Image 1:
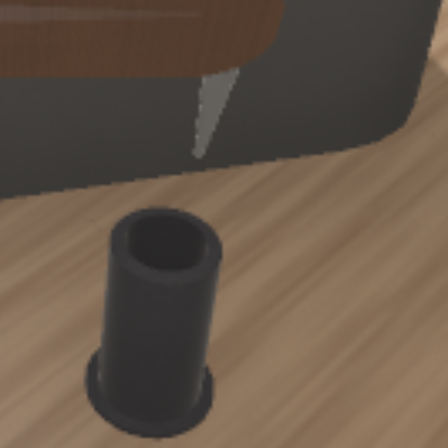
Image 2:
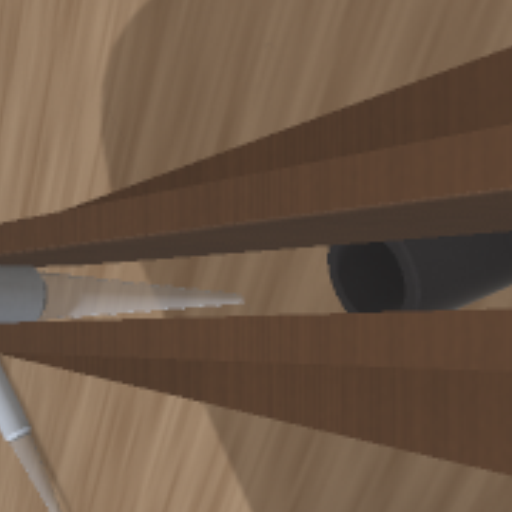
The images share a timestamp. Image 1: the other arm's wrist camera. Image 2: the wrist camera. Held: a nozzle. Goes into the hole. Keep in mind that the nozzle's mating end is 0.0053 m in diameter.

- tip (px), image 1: (198, 155)
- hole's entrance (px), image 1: (166, 242)
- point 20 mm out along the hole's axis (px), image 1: (180, 124)
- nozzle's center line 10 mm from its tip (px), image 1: (210, 109)
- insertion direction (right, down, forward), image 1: [-0.01, 0.84, 0.55]
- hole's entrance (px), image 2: (370, 277)
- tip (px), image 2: (241, 298)
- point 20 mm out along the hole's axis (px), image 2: (242, 329)
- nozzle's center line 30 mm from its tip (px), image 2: (13, 295)
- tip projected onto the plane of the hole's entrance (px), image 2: (351, 254)
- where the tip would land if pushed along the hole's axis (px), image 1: (184, 257)

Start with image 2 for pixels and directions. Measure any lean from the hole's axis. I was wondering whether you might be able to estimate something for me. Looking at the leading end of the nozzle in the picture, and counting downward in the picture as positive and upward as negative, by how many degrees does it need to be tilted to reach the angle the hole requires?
-18.5°

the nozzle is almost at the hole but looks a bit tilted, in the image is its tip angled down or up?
its tip is angled down.

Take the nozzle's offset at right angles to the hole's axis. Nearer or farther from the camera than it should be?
farther

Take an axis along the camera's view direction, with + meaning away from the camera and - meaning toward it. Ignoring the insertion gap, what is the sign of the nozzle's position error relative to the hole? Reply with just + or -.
+

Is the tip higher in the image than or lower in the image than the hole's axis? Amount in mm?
higher, 3.4 mm

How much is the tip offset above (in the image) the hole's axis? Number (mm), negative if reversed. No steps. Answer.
+3.4
